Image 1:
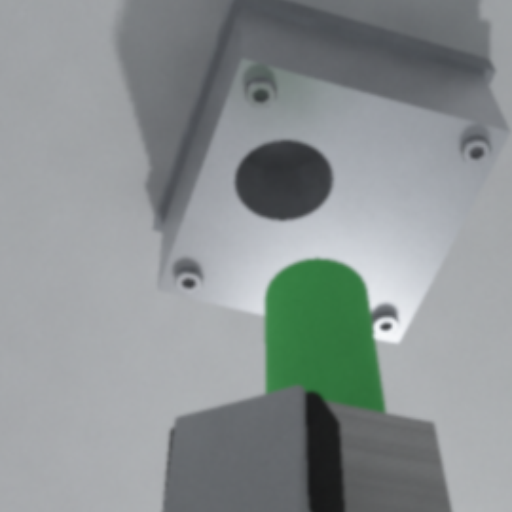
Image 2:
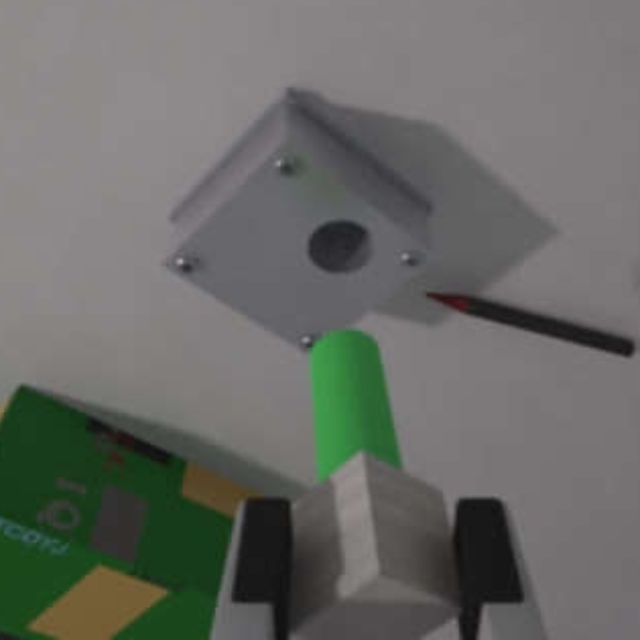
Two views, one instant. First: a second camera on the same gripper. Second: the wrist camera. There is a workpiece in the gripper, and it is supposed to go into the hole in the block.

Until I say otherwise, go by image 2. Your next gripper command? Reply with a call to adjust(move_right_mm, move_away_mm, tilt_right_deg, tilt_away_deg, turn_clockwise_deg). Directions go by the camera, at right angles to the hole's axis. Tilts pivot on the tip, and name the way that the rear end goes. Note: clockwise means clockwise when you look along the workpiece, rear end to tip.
adjust(0.4, -3.8, -4, 0, 0)
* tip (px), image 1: (316, 299)
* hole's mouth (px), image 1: (284, 181)
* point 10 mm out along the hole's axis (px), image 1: (286, 211)
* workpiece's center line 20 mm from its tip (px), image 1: (323, 379)
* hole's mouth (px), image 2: (340, 247)
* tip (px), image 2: (344, 355)
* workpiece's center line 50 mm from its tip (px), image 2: (373, 571)
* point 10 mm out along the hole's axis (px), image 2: (342, 270)
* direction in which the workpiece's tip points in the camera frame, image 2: [-0.10, -0.49, 0.87]
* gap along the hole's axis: 37.2 mm
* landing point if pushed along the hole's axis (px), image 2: (340, 258)
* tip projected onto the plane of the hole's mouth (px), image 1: (302, 175)
